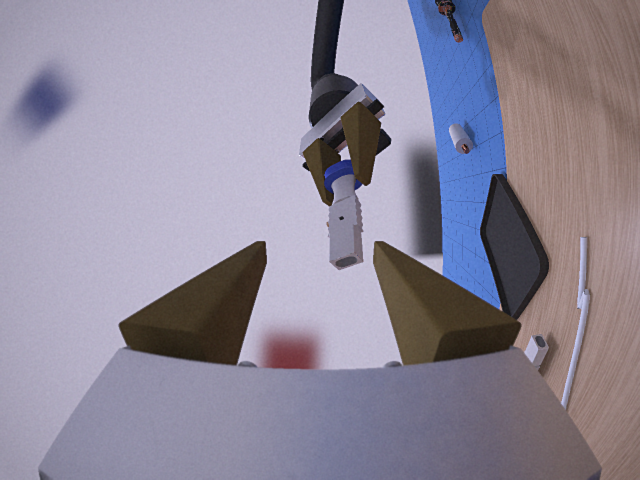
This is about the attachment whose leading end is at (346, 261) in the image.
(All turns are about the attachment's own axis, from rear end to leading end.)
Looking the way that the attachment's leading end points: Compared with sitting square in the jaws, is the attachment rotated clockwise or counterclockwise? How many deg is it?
12.9° counterclockwise

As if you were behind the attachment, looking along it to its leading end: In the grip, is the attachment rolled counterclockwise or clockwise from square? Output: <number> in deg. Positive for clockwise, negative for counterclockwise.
-12.9
